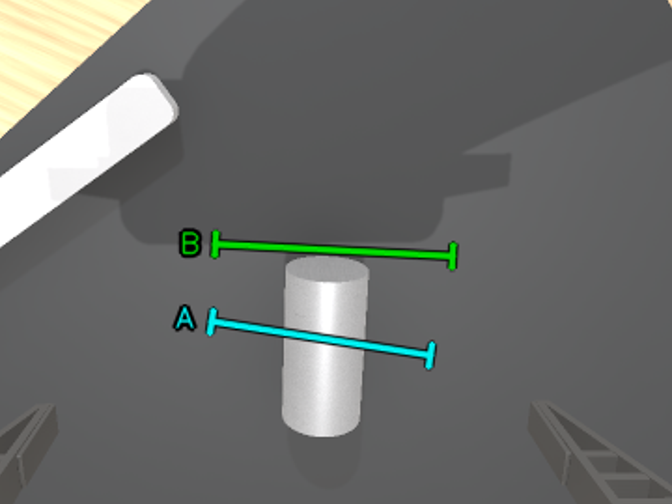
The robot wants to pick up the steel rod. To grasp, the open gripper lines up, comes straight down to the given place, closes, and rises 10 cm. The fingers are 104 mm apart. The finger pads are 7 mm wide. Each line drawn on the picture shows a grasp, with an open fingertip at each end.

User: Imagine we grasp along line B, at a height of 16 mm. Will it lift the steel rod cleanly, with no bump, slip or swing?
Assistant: No.
